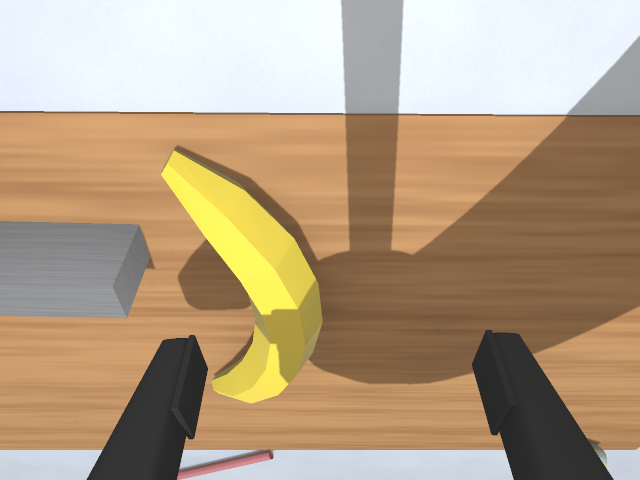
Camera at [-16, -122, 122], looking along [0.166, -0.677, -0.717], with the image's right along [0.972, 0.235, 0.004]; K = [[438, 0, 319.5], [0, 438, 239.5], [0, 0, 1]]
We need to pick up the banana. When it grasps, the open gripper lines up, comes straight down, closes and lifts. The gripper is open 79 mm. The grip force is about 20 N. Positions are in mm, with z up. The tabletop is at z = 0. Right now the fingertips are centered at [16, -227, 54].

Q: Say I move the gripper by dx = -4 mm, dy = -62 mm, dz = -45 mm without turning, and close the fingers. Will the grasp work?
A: Yes.

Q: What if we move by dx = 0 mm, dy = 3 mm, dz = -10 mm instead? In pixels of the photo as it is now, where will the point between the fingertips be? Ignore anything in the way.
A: [340, 313]

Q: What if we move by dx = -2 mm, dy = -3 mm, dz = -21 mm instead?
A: [327, 296]

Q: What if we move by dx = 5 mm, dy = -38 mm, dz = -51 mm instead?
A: [322, 292]

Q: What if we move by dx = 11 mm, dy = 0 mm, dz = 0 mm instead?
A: [376, 354]

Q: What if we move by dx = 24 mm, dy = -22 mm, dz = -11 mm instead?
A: [387, 364]

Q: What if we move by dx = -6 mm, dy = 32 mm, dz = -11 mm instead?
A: [347, 241]

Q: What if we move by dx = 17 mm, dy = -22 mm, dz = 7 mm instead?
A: [372, 410]
